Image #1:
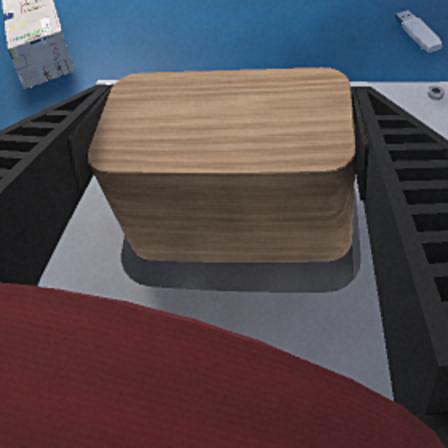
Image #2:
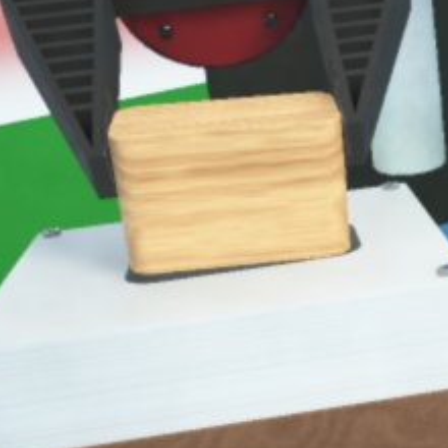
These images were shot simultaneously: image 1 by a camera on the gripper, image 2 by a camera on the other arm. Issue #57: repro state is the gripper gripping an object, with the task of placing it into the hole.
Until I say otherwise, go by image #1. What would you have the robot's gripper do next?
Swing the object's back end 7 degrees closer to the camera, pivoting on its leading end. Move the object 3 mm closer to the camera. Then slide it straight in.
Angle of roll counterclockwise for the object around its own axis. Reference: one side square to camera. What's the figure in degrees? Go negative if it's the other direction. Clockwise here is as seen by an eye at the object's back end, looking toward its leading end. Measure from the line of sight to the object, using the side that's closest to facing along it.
-15
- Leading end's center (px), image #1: (241, 211)
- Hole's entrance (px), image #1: (240, 225)
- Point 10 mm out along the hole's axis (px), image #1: (236, 208)
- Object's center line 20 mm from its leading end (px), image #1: (230, 164)
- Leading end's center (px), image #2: (241, 243)
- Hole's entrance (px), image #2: (244, 251)
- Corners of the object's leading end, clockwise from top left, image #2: (137, 233), (340, 214), (352, 254), (128, 276)
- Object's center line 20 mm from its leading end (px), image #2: (232, 174)
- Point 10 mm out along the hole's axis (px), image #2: (238, 216)
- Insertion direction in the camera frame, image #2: [0.11, 0.93, 0.36]
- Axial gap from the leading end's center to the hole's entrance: 3 mm
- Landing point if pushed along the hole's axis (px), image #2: (242, 254)
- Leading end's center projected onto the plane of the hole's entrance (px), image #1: (242, 216)
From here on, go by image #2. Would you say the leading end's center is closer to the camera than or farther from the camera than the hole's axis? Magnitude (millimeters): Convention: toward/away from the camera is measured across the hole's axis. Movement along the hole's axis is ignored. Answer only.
3 mm closer
